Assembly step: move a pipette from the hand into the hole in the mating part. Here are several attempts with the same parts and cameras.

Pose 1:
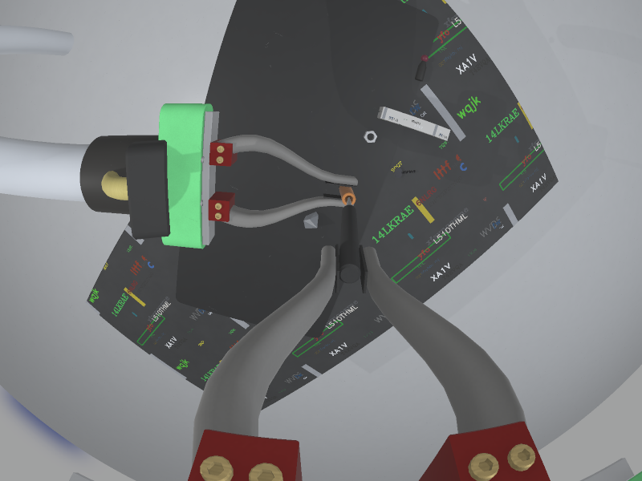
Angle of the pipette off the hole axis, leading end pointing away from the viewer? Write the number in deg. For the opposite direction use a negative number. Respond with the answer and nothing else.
2

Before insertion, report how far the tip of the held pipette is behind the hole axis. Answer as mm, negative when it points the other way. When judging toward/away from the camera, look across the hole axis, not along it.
-1.4

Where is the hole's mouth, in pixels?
(349, 199)

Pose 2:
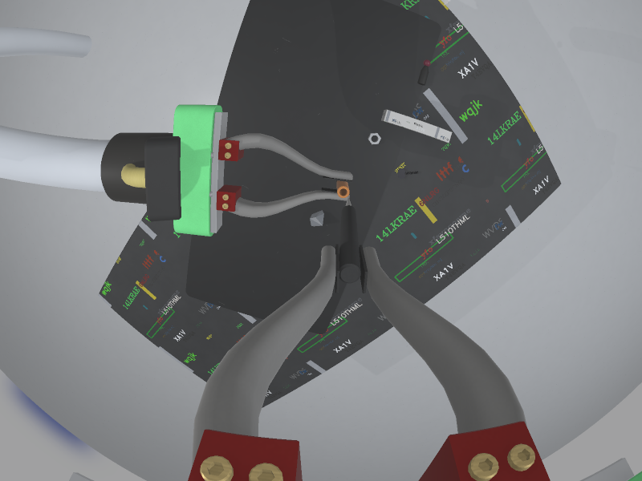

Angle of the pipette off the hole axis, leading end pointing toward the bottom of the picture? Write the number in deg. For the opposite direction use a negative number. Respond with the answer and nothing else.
0

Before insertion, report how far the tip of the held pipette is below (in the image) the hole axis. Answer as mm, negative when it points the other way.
-1.3

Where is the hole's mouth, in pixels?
(343, 192)

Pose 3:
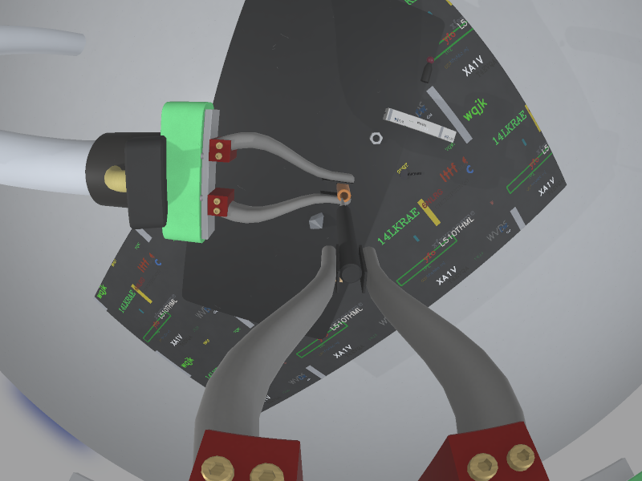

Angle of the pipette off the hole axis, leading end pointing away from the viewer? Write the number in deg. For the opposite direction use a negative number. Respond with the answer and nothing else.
0

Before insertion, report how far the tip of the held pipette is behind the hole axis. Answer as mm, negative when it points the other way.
0.9

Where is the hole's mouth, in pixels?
(344, 196)

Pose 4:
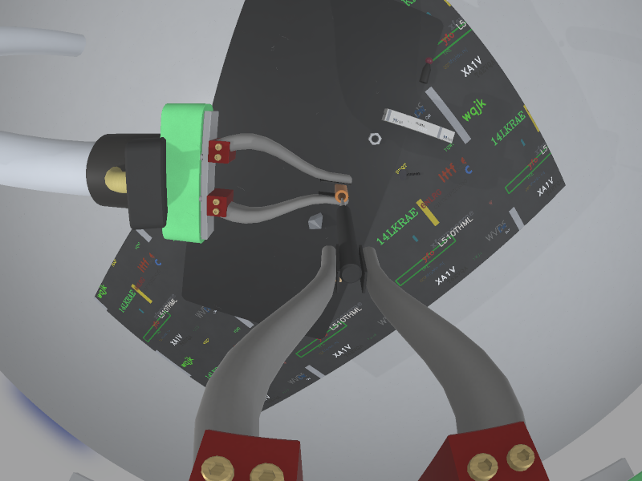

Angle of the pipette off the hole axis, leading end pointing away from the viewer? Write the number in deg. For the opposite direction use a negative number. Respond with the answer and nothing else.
0

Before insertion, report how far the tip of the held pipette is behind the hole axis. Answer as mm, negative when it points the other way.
0.0

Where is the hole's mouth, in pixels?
(341, 196)

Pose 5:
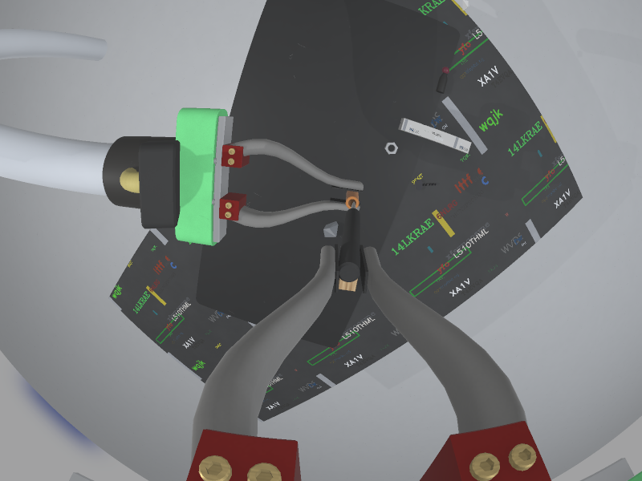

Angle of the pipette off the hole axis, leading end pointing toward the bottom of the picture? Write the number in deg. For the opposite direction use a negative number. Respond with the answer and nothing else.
0

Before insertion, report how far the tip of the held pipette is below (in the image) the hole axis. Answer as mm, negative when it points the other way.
-1.7

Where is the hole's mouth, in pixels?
(352, 203)

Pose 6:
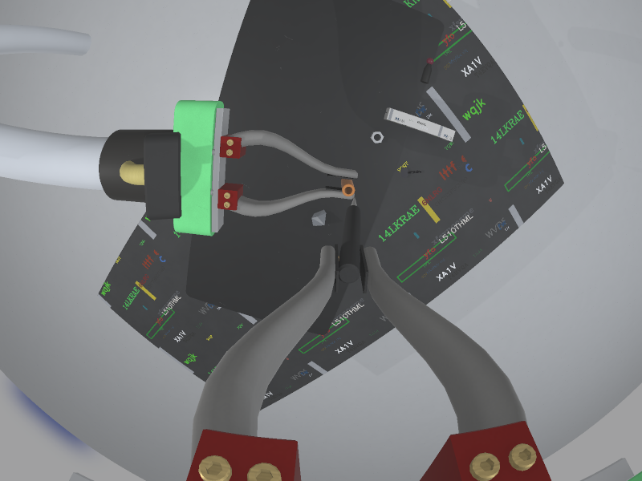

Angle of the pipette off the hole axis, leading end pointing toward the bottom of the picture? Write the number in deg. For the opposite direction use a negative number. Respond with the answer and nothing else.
0

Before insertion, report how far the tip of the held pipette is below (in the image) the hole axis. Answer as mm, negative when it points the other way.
1.4

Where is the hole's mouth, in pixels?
(348, 190)

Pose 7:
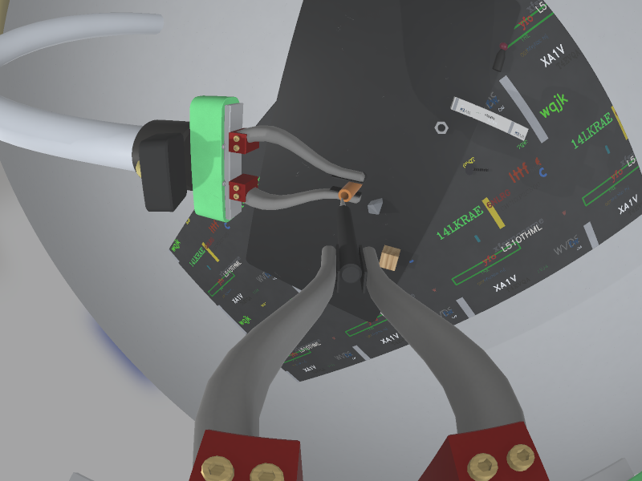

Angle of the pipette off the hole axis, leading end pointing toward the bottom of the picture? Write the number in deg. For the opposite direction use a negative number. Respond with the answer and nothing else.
6

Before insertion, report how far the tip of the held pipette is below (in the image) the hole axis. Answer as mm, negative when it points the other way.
2.2

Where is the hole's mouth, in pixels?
(344, 195)

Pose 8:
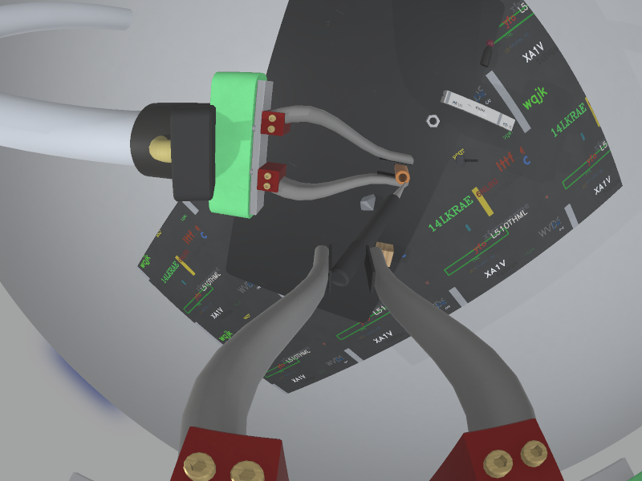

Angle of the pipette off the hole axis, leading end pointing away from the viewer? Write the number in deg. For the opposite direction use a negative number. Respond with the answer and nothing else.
-2

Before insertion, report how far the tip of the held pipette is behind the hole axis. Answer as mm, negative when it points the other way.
3.7

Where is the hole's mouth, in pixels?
(402, 177)
